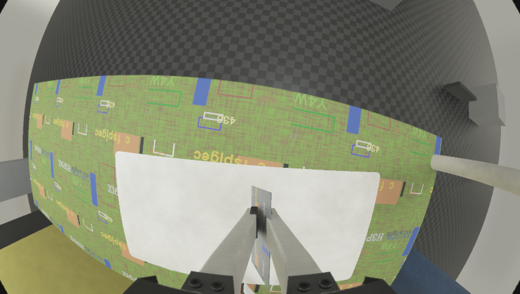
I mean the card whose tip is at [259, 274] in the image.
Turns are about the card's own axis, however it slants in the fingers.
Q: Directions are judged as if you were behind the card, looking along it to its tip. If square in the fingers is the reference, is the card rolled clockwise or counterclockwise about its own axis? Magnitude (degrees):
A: 18 degrees counterclockwise
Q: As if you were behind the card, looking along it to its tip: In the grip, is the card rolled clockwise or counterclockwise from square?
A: Counterclockwise
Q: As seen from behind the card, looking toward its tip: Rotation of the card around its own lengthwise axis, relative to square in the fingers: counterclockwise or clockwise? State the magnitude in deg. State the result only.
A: 18 degrees counterclockwise
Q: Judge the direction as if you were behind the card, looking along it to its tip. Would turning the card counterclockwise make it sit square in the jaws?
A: No
